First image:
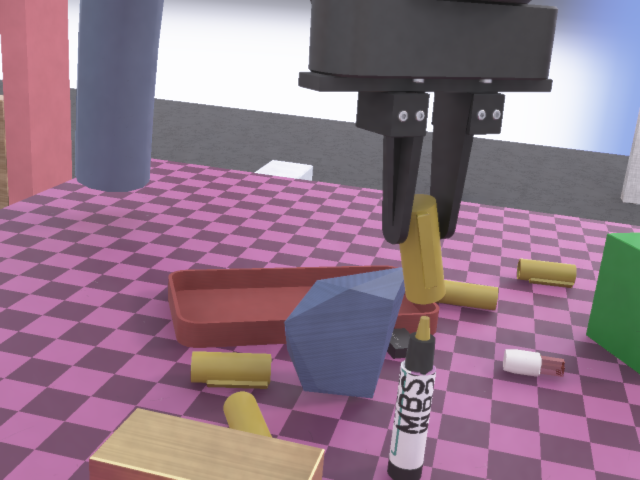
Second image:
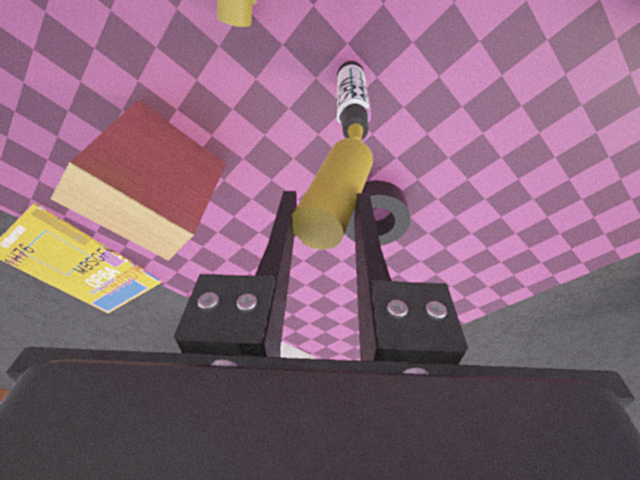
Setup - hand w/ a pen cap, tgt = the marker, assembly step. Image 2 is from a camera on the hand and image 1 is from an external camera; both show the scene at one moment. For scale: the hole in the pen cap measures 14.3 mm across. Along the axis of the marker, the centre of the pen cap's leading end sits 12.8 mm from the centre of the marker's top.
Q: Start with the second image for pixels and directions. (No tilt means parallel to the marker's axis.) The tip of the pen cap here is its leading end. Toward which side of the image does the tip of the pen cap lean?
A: Right
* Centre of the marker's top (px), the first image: (425, 317)
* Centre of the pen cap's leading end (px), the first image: (425, 294)
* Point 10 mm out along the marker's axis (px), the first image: (427, 298)
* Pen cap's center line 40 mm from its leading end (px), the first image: (416, 215)
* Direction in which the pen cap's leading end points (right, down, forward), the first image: [0.16, 0.88, 0.45]
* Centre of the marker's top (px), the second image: (356, 140)
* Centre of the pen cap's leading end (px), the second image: (351, 157)
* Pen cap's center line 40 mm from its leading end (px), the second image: (322, 217)
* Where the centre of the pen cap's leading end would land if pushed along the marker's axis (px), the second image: (350, 142)
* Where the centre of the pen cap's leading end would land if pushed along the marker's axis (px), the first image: (422, 319)
